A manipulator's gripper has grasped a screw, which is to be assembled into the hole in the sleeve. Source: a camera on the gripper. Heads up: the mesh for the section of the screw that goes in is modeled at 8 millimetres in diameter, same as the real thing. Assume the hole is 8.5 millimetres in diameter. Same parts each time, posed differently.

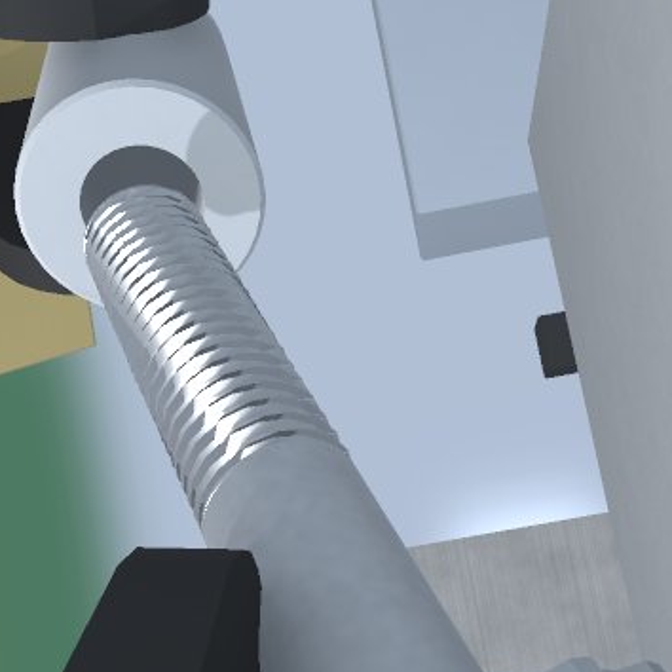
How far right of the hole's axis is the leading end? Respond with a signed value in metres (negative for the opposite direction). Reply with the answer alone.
0.0000
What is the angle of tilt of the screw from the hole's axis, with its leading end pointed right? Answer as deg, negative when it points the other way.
-13
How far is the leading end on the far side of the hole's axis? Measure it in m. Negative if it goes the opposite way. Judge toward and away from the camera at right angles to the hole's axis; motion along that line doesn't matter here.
-0.0002
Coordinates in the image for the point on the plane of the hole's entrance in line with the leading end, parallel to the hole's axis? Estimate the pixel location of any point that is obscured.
(142, 202)
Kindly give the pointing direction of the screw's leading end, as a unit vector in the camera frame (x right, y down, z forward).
[-0.39, -0.58, 0.72]

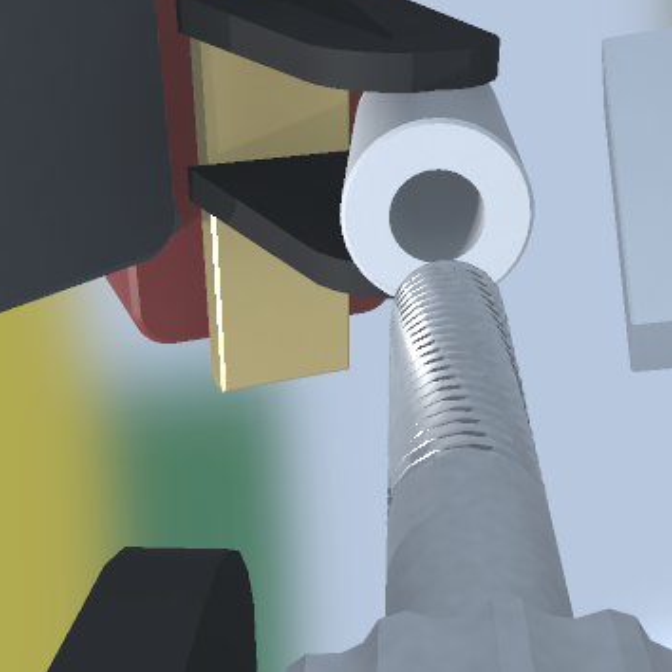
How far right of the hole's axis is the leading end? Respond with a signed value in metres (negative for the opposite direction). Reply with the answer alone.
0.0000
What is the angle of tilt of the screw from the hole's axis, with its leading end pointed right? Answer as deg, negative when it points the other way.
0
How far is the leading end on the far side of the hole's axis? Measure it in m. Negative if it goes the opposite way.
0.0000
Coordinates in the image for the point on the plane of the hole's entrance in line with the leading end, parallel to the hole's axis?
(437, 217)
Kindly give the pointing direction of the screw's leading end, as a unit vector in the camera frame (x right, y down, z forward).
[0.03, -0.46, 0.89]

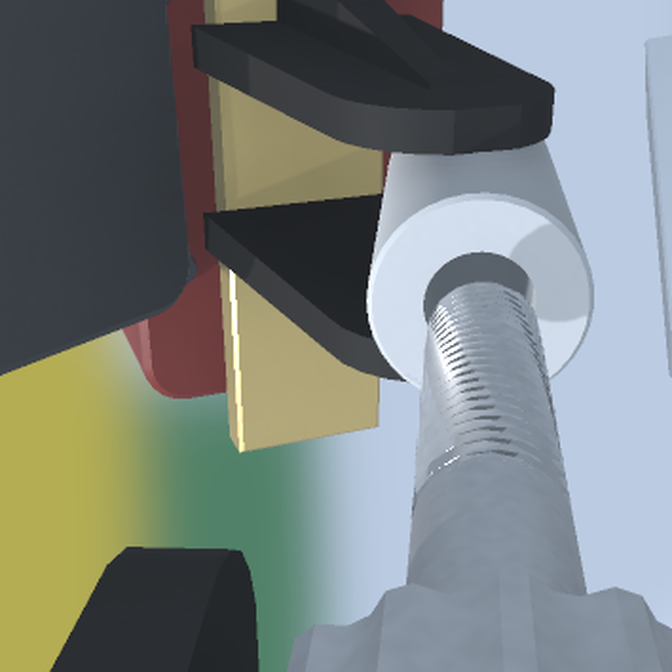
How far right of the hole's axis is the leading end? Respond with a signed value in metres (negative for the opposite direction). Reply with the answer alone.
0.0000
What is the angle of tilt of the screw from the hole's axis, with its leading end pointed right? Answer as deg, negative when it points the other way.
1
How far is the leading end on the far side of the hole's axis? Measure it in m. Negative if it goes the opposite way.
-0.0002
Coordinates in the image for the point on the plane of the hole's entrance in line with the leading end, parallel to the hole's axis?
(479, 302)
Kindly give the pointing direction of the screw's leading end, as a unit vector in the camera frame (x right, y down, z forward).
[0.09, -0.41, 0.91]
